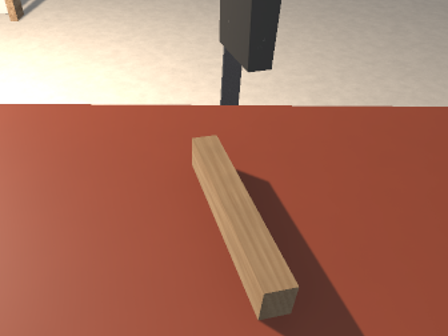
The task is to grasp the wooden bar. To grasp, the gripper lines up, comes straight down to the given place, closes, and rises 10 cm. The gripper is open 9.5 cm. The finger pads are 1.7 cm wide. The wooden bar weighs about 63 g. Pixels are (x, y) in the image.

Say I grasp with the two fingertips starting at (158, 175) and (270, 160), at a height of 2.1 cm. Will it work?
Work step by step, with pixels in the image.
Way in: clear.
The fingers overlap it by 0.7 cm from their tips.
Width at the pads: 2.1 cm
Once gripped, the pads press on it head-on.
Weight: about 63 g
Center of mass: (233, 212), 4.9 cm horizontally from the middle of where it's gripped
The pads can hold that.
Answer: Yes.
